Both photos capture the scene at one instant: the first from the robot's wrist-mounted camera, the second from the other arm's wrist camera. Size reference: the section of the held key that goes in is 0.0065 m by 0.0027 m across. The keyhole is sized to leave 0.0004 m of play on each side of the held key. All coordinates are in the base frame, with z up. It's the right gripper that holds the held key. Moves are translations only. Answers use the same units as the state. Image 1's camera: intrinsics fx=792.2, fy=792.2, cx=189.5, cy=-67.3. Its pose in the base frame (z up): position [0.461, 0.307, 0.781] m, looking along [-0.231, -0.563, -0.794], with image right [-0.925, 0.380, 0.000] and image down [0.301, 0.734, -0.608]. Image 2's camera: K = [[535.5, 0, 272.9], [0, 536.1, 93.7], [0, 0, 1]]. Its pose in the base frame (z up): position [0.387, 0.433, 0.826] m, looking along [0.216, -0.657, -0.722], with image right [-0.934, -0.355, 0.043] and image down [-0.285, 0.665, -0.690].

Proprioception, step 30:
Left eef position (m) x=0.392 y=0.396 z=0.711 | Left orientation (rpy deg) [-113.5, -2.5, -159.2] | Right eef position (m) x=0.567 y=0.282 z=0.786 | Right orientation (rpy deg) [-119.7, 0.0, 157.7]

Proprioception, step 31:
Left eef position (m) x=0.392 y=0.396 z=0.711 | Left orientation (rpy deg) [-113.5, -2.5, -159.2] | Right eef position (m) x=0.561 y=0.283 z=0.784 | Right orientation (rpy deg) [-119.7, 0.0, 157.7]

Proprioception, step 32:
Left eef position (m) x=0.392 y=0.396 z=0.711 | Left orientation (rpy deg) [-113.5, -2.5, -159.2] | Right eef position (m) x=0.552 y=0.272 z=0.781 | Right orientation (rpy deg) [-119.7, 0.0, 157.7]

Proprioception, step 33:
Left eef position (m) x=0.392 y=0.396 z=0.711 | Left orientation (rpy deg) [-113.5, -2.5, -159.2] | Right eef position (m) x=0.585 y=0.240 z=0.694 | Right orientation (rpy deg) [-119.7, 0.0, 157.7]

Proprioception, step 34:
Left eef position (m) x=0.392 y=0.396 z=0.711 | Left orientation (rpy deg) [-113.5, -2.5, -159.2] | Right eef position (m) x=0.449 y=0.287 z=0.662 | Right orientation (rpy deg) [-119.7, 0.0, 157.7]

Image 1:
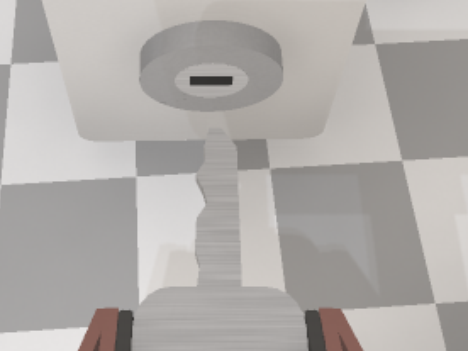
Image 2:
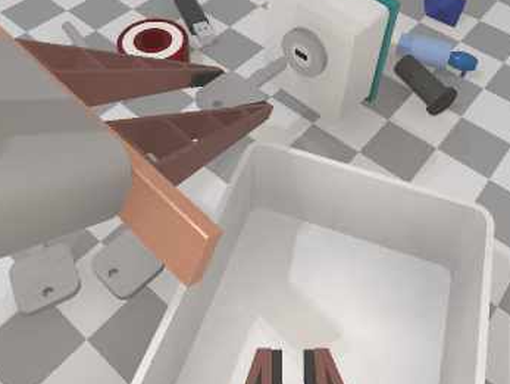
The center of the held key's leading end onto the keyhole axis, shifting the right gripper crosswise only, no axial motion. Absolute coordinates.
x=0.449 y=0.287 z=0.657
